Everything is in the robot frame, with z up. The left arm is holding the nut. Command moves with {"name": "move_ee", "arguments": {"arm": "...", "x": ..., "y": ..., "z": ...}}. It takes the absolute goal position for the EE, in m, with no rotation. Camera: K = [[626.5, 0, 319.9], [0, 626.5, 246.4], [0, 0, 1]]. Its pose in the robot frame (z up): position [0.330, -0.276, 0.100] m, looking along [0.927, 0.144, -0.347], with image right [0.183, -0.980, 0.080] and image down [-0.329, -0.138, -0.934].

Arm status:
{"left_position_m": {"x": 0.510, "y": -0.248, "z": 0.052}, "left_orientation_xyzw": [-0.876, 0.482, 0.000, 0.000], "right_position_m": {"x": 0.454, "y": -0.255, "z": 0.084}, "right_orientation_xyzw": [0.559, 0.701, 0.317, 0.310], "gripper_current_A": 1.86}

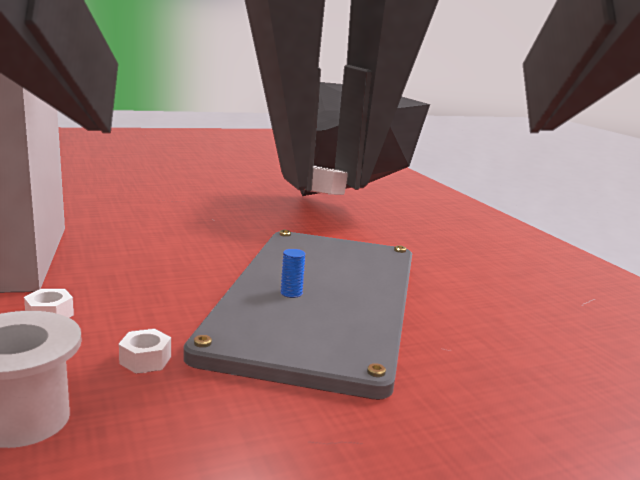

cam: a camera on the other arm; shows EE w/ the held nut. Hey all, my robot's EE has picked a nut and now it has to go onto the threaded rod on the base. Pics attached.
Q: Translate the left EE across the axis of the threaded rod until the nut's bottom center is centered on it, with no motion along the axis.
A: {"name": "move_ee", "arguments": {"arm": "left", "x": 0.529, "y": -0.238, "z": 0.052}}
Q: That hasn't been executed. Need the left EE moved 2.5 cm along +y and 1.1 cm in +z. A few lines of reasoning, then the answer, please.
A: Now at {"x": 0.510, "y": -0.248, "z": 0.052}
Move by {"x": 0.000, "y": 0.025, "z": 0.011}
x: 0.510 + 0.000 = 0.510
y: -0.248 + 0.025 = -0.223
z: 0.052 + 0.011 = 0.063
=> {"name": "move_ee", "arguments": {"arm": "left", "x": 0.510, "y": -0.223, "z": 0.063}}
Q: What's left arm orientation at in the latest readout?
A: [-0.876, 0.482, 0.000, 0.000]
